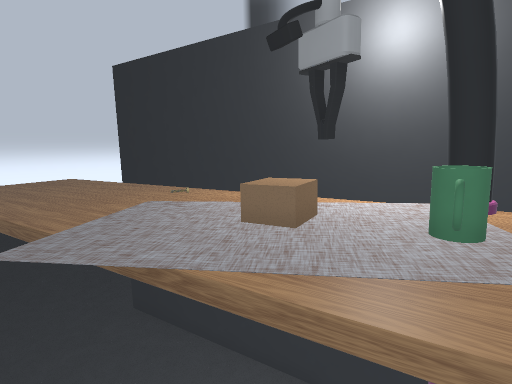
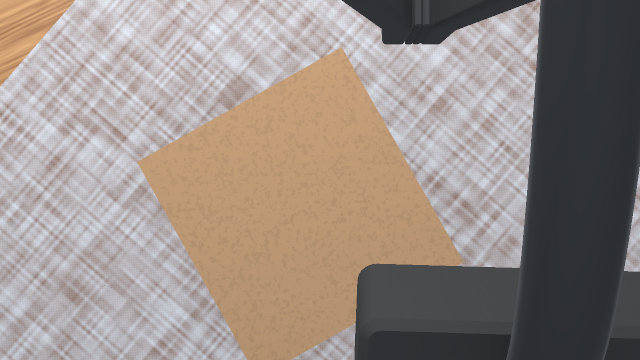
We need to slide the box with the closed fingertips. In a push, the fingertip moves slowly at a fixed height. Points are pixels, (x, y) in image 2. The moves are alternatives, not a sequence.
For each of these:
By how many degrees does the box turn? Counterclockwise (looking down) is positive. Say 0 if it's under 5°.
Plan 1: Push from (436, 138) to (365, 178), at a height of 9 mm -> 0
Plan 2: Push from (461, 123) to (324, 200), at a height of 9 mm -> 0
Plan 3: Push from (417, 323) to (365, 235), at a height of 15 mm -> 8
